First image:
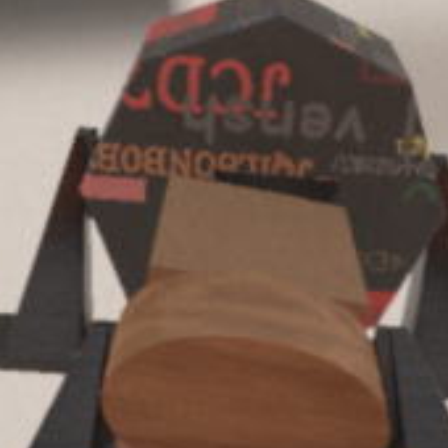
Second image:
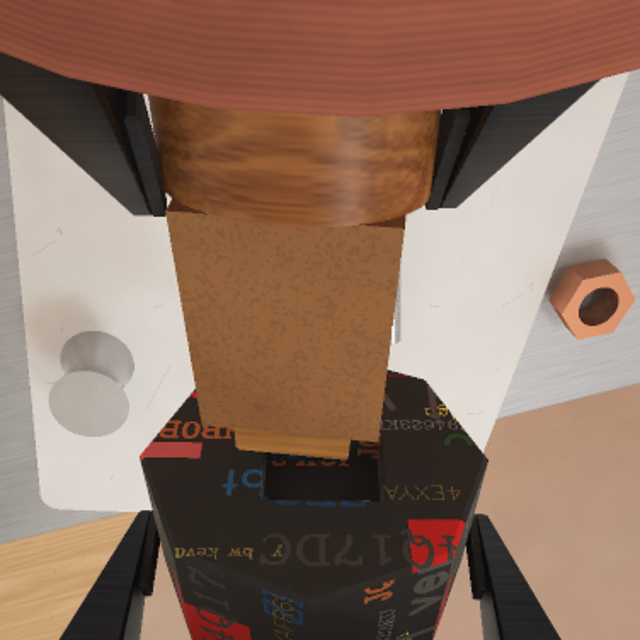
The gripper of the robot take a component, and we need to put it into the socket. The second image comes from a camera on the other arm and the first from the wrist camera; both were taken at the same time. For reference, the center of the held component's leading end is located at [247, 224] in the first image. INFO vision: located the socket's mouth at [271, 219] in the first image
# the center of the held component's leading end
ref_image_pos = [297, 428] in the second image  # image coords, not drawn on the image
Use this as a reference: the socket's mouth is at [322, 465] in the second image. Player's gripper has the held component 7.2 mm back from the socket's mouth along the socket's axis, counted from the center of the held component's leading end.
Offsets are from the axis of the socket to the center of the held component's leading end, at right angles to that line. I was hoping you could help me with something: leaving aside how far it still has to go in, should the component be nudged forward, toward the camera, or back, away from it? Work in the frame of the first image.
back
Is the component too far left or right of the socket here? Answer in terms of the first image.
left
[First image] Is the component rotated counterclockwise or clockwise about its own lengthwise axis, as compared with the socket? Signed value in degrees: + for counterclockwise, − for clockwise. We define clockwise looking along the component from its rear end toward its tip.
-7
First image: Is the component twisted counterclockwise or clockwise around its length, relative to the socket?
clockwise
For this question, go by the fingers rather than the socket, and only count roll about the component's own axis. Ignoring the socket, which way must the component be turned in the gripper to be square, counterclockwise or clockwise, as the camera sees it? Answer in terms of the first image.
It must be turned counterclockwise in the gripper.
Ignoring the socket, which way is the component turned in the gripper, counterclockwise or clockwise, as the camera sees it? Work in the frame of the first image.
It's turned clockwise in the gripper.
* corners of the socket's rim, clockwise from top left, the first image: [213, 171], [338, 180], [328, 266], [207, 257]
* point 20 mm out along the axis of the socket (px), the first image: [274, 268]
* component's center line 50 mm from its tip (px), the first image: [246, 378]
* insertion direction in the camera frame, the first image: [0.00, -0.46, 0.89]
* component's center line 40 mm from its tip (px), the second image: [294, 196]
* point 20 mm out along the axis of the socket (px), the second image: [324, 375]
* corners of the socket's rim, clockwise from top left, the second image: [264, 434], [380, 435], [385, 500], [259, 498]
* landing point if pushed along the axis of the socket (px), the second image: [298, 458]
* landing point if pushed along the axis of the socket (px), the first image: [247, 208]
